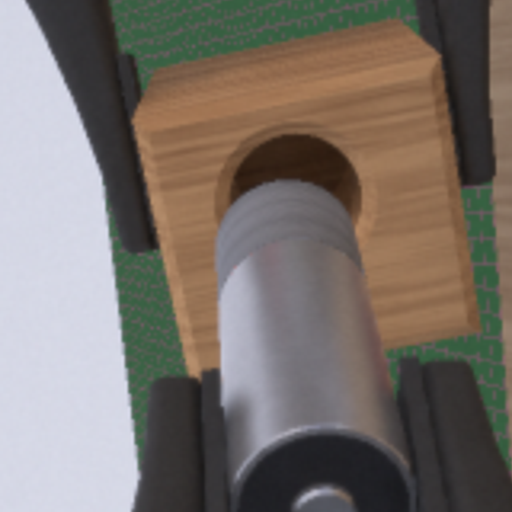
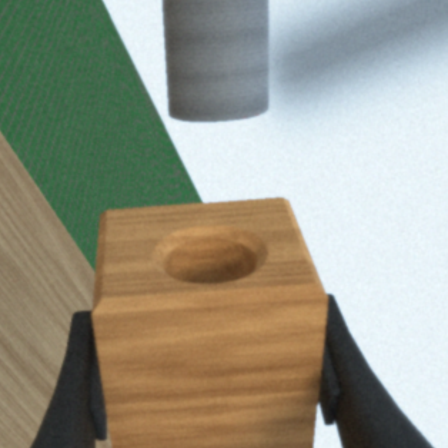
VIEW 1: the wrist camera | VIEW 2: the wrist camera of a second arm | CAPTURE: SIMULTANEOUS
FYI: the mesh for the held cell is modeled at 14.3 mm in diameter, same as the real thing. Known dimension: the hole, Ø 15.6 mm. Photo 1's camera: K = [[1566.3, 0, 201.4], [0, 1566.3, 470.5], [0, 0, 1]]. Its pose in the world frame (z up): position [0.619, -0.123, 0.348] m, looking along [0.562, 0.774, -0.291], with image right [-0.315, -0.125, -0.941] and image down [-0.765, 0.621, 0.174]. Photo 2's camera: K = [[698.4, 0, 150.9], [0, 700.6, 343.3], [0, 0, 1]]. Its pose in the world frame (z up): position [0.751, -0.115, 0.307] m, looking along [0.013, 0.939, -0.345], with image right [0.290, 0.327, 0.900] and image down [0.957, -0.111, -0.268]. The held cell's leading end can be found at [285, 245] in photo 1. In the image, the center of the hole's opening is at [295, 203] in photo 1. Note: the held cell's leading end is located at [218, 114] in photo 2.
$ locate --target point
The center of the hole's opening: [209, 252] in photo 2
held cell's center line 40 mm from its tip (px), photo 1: [314, 442]
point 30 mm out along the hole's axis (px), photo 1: [305, 262]
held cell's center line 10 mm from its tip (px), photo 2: [216, 38]
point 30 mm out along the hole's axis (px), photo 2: [204, 62]
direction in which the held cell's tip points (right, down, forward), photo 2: [0.07, 0.89, 0.45]
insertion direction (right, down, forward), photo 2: [0.07, 0.79, 0.61]
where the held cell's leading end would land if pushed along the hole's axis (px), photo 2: [220, 253]
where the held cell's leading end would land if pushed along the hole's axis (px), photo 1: [280, 202]
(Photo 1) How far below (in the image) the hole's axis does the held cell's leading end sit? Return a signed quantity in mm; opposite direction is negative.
-0.1
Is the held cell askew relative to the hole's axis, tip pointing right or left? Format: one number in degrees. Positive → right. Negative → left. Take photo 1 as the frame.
-2
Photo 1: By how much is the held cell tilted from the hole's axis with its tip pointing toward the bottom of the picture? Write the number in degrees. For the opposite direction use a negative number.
-11
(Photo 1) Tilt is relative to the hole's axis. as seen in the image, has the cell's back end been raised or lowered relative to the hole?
it's been lowered.
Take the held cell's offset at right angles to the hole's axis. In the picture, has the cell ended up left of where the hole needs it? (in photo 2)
No
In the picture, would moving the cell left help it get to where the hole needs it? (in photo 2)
Yes
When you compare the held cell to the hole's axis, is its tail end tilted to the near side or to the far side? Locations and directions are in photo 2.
far side
